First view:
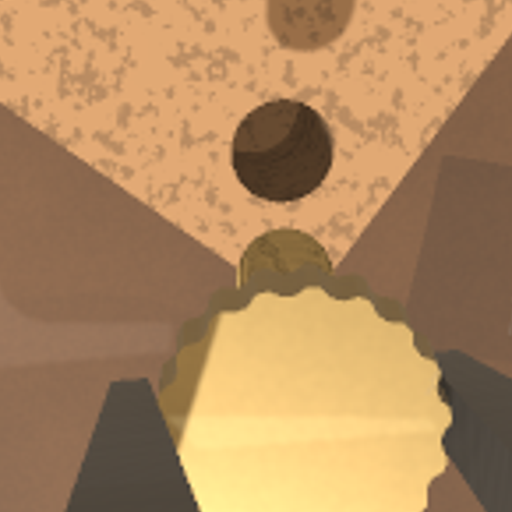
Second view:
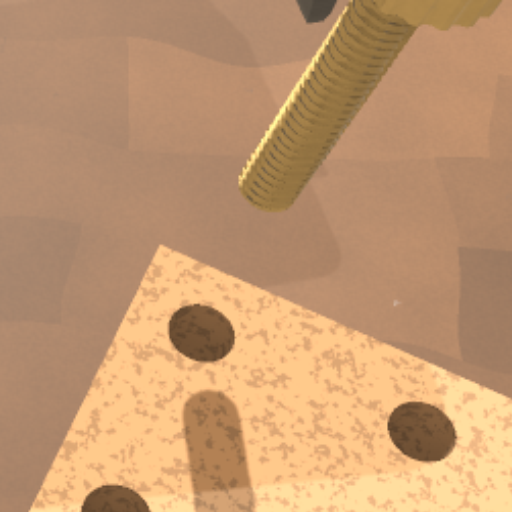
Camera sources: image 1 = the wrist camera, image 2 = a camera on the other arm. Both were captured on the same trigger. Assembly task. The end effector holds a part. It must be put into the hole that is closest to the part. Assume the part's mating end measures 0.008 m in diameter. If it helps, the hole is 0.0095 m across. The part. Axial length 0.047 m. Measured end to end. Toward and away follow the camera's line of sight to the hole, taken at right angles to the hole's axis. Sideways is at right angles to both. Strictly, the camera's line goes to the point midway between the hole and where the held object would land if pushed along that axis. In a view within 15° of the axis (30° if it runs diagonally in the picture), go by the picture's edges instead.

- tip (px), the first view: [284, 273]
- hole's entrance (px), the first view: [282, 151]
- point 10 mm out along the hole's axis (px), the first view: [295, 169]
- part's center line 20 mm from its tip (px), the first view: [291, 330]
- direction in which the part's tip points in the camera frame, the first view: [0.09, -0.30, 0.95]
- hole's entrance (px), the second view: [201, 333]
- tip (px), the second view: [266, 189]
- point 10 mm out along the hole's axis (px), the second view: [223, 294]
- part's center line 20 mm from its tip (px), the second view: [335, 85]
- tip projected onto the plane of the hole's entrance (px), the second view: [207, 295]
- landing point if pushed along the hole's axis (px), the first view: [253, 215]
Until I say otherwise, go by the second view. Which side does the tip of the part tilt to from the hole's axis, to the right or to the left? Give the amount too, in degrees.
4° left
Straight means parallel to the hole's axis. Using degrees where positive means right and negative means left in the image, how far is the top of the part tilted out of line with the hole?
4°
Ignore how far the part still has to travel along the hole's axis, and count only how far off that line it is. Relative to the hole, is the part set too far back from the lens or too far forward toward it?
Too far back from the lens, 6 mm.
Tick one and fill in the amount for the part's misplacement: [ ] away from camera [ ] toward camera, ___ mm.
Away from camera, 6 mm
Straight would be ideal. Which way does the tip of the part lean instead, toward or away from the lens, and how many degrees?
Toward the lens, 4°
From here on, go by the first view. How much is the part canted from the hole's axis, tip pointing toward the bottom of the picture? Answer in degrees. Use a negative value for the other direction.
-1
